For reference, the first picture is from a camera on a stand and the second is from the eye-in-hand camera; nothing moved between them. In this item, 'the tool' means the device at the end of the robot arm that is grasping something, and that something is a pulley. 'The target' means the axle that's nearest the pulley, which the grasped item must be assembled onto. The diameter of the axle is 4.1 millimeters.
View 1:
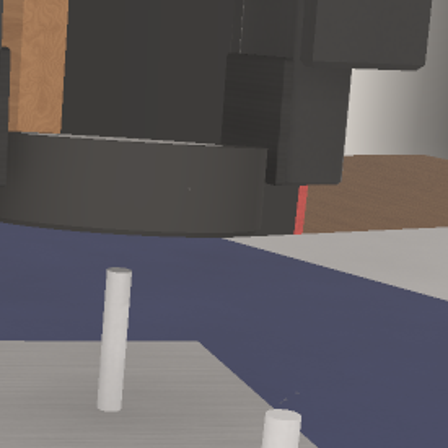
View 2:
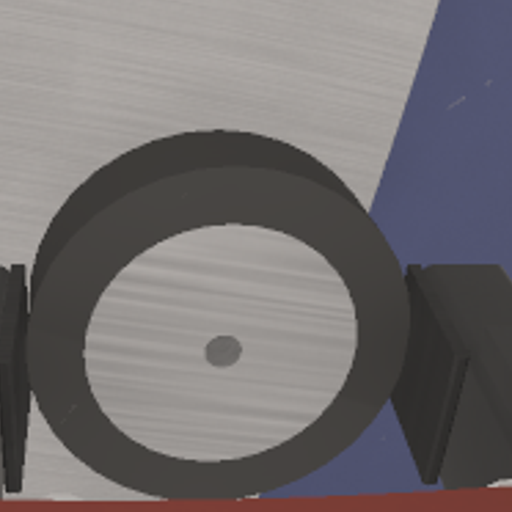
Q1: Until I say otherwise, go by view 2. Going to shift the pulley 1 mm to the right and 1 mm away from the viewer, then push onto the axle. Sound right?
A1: No. Swing the pulley's tail end 3.2° to the left and 5.1° away from the viewer, pivoting on its leading end. Then make that move, and push it straight on.
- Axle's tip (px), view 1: (119, 270)
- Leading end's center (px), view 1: (116, 223)
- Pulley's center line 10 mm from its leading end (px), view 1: (120, 161)
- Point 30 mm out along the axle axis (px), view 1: (133, 84)
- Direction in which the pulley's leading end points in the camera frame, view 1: [-0.06, 0.98, 0.19]
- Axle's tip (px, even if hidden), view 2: (210, 268)
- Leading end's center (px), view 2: (207, 298)
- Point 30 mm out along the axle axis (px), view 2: (234, 410)
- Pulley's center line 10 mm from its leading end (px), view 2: (218, 336)
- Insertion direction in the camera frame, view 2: [0.00, -0.52, 0.86]
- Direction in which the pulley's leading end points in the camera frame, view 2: [-0.04, -0.43, 0.90]
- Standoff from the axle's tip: 8 mm
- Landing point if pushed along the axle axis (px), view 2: (202, 266)
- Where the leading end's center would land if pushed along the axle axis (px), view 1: (112, 269)
